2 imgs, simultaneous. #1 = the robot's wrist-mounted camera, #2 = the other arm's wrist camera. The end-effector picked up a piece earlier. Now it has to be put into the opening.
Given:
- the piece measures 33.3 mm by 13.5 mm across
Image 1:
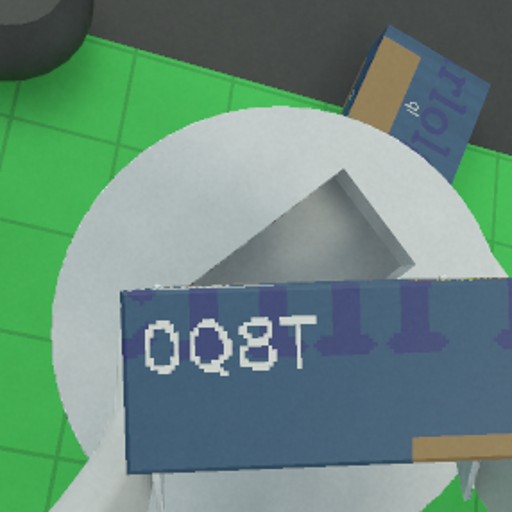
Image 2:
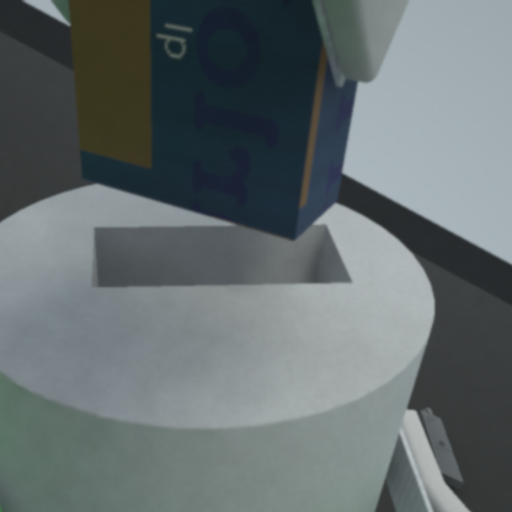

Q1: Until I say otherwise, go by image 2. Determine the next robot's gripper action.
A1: Twist the piece 35° anticlockwise, as seen from its back end. Move the piece 0.2 cm to the right and 0.5 cm away from the viewer. Then push it straight in.

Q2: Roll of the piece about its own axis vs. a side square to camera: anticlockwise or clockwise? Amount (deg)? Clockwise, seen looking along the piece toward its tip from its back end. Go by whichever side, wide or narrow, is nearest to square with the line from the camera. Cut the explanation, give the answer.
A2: Clockwise, 29°
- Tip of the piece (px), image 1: (291, 329)
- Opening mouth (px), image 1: (281, 291)
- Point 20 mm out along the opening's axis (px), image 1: (288, 293)
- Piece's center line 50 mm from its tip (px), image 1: (322, 353)
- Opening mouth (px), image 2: (216, 253)
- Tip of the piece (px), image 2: (206, 192)
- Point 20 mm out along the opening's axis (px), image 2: (224, 121)
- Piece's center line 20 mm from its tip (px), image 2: (214, 32)
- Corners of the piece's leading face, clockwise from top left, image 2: (82, 180), (135, 150), (336, 203), (294, 243)
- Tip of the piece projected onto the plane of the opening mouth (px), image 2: (203, 269)
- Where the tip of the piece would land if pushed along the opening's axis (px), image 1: (286, 325)
